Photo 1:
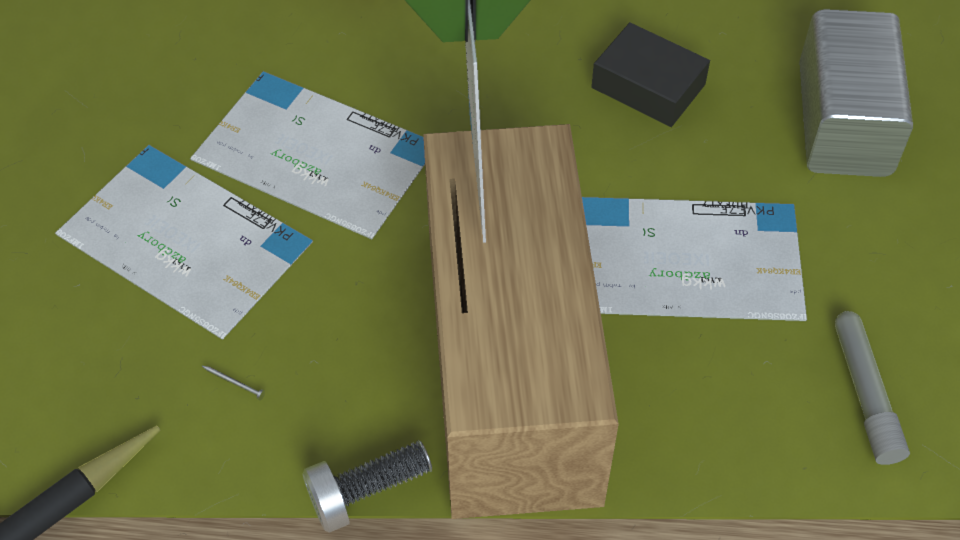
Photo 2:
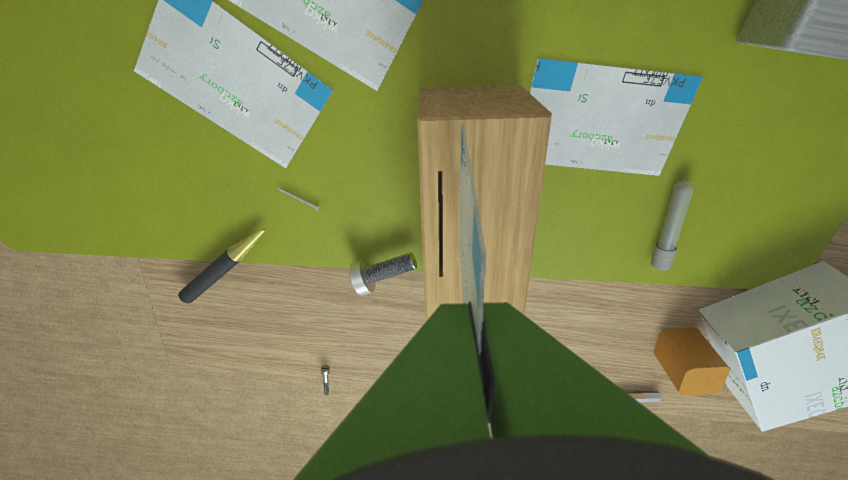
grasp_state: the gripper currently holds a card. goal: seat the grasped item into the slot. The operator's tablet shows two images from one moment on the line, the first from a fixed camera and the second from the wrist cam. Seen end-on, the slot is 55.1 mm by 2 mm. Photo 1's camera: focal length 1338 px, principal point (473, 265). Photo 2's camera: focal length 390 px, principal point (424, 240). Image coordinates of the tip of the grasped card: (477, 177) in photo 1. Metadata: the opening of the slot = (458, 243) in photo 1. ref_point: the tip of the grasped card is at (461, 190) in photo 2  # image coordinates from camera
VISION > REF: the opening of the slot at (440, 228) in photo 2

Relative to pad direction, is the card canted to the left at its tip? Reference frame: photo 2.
No
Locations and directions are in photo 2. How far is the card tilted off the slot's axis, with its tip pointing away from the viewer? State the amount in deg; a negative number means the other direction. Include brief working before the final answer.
If it were straight, the card would be seen about 25° from end-on
It's seen about 25° from end-on
Its tail end leans 25 - 25 = 0°
So: 0
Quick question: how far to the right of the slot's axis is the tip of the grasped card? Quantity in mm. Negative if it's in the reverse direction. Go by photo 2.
10.4
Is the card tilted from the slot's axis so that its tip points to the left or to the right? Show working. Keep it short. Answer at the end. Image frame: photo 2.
Tip at (461, 190)
50 mm back along its center line: (468, 262)
If it were straight, that would be at (473, 260)
The difference has a component of 5.1 px to the left
At about 3.36 px/mm, that's 5.1 / 3.36 = 1.5 mm
Its tail end leans asin(1.5 / 50) = 2° that way, so its tip points to the right
So: Right
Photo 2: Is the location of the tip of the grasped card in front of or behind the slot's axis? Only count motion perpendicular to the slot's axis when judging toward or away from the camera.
In front
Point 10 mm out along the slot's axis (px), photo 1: (457, 225)
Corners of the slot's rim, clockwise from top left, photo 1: (449, 179), (455, 179), (467, 311), (461, 312)
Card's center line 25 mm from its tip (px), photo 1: (474, 130)
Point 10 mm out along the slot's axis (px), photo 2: (441, 239)
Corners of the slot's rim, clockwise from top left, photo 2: (437, 171), (442, 171), (443, 276), (439, 276)
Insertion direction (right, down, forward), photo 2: [0.01, -0.52, 0.85]
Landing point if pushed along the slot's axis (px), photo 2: (459, 183)
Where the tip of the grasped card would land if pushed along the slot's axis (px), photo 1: (477, 190)
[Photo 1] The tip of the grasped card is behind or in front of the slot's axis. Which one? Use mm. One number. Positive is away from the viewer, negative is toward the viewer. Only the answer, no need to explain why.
22.1
